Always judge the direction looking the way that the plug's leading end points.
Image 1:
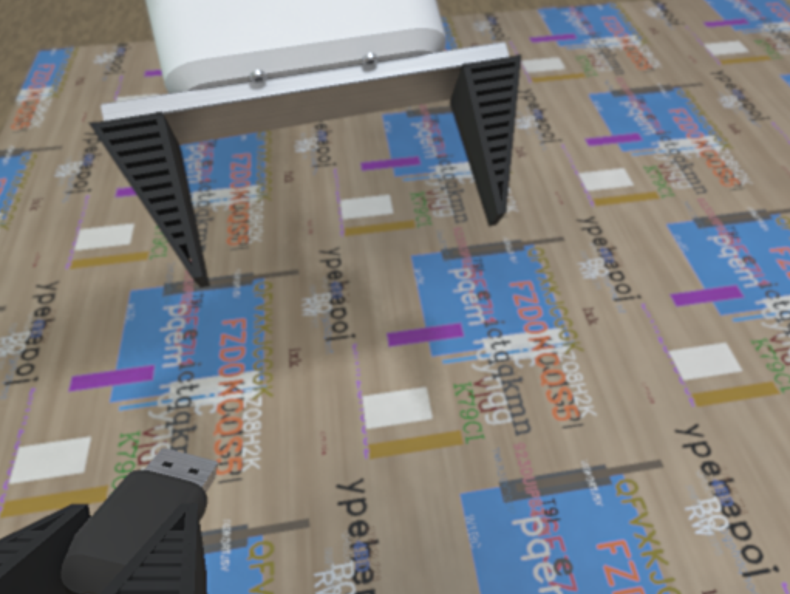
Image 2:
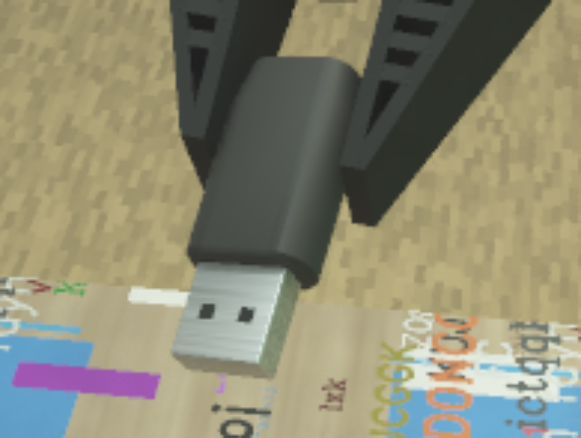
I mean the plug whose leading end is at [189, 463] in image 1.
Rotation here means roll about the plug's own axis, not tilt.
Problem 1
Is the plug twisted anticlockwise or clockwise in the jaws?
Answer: Clockwise
